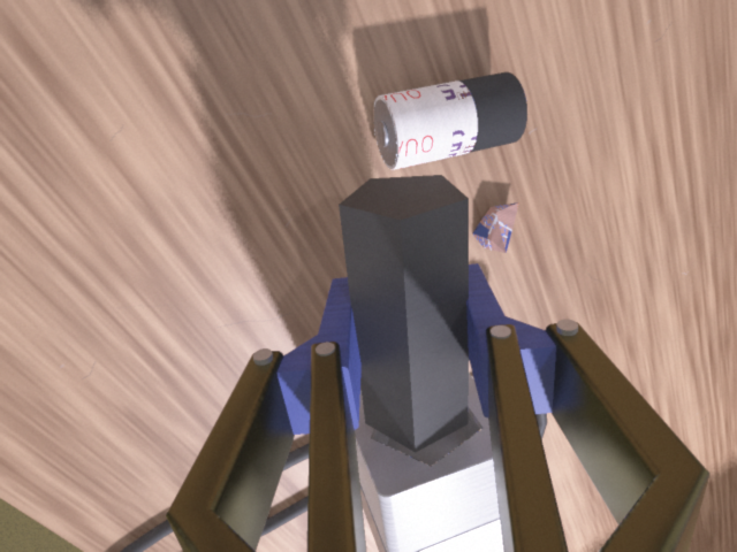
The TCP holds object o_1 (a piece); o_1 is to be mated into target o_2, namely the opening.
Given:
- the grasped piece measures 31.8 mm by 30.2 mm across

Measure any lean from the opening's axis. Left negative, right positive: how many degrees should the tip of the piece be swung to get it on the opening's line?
2°
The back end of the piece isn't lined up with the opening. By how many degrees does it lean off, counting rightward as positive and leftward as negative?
+2°
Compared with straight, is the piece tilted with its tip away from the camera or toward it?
It's tilted with its tip toward the camera.
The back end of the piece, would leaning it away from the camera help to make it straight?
No
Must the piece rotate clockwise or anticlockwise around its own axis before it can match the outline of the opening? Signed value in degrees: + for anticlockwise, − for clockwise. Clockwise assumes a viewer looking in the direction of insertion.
6
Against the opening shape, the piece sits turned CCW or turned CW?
CW
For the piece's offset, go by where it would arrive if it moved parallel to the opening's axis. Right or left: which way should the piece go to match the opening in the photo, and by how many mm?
Right, 2.4 mm
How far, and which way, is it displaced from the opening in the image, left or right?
2.4 mm left
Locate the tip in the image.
(416, 412)
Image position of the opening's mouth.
(424, 419)
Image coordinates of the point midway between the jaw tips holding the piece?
(407, 300)
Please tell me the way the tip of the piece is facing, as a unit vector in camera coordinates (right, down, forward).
[0.09, 0.87, 0.48]
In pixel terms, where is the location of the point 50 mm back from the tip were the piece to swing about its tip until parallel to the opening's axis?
(402, 278)
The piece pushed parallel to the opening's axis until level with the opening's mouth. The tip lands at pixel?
(417, 423)
